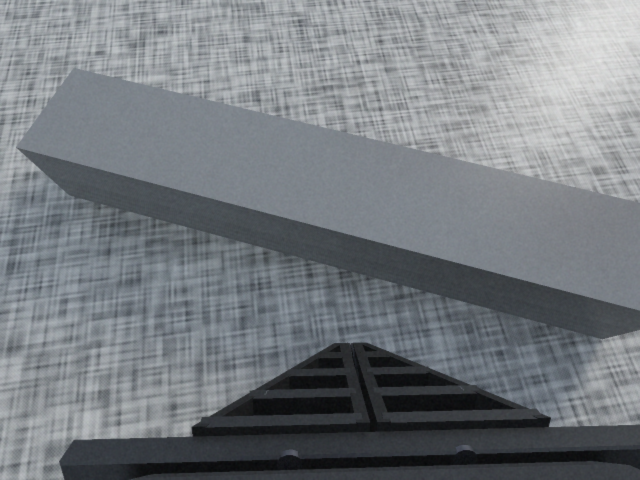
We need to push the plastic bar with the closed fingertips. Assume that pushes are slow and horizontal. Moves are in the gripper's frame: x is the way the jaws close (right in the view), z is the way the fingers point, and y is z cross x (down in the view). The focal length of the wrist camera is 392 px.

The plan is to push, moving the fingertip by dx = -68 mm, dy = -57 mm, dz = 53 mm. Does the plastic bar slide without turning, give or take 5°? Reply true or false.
false

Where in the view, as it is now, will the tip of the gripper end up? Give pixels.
[168, 151]

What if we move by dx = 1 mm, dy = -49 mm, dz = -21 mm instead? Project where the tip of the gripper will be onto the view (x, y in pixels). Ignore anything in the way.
[371, 225]
